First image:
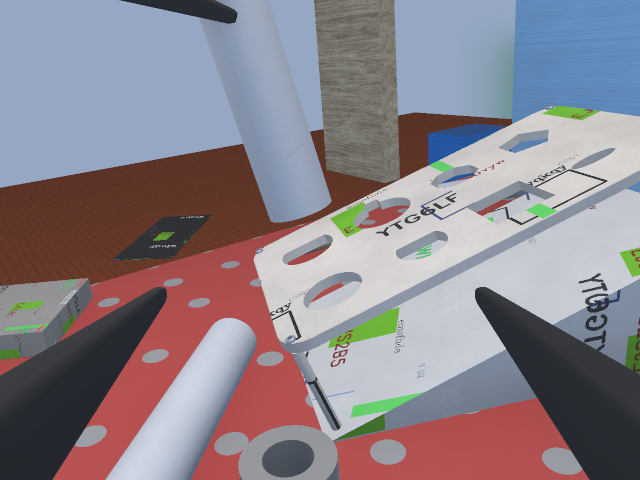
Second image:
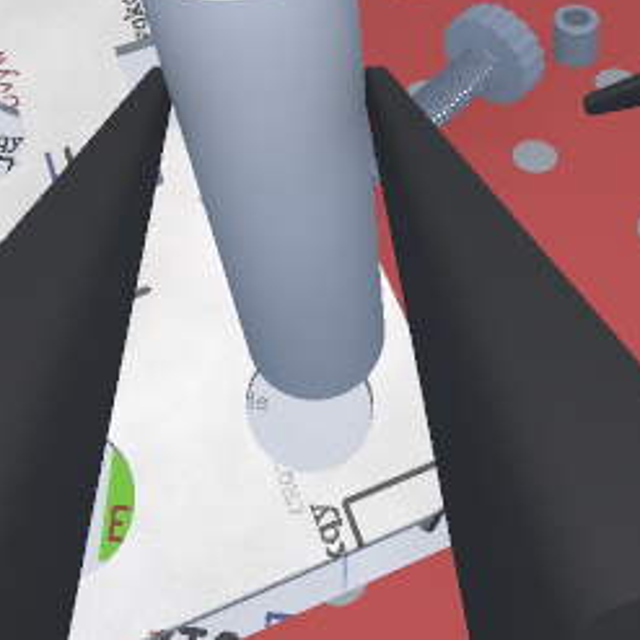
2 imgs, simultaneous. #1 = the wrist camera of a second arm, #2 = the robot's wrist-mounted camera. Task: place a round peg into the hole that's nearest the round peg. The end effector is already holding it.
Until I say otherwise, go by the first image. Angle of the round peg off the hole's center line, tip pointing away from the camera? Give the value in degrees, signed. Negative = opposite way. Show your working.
If it were straight, the round peg would be seen about 72° from end-on
It's seen about 76° from end-on
Its back end leans 76 - 72 = 4° farther from the camera, so its tip points closer to the camera
=> -4

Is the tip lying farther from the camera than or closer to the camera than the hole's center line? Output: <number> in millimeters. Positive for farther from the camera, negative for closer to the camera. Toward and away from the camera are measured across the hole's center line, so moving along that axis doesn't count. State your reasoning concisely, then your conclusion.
The first image: tip at (300, 209), hole at (332, 290)
The second image: tip at (315, 330), hole at (309, 403)
Let g be the gap along the axis, d the offset away from the first image's camera, and s the offset to the right in the first image
s ≈ 2.8 mm
In the first image it looks 39.1 mm out along the axis: 0.89 g + 0.46 d = 39.1
In the second image it looks -0.4 mm across the axis (right is positive): -0.9 d - 0.43 s = -0.4
Solving: g = 44.4 mm, d = -0.9 mm
=> -0.9

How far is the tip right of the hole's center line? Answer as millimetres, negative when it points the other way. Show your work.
Tip at (300, 209), hole at (332, 290)
Gap along the axis ≈ 44.4 mm
Pushed straight in, it lands at (337, 288)
Its miss has a component of 5.7 px right
Scale that way ≈ 2.06 px/mm
Offset = 5.7 / 2.06 = 2.8 mm
=> +2.8

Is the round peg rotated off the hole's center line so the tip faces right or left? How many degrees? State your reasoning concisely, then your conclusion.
Tip at (300, 209)
50 mm back along its center line: (264, 102)
If it were straight, that would be at (253, 108)
The difference has a component of 13.2 px right
At about 2.35 px/mm, that's 13.2 / 2.35 = 5.6 mm
Its back end leans asin(5.6 / 50) = 6° that way, so its tip points left
=> left, 6°

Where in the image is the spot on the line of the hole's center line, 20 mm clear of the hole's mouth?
(316, 256)

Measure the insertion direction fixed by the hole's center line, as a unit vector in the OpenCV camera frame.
[0.39, 0.85, 0.36]

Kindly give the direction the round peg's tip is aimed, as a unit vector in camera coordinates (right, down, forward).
[0.30, 0.91, 0.28]

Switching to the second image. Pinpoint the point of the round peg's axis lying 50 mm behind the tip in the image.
(292, 214)

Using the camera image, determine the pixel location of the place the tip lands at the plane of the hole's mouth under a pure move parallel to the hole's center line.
(309, 391)
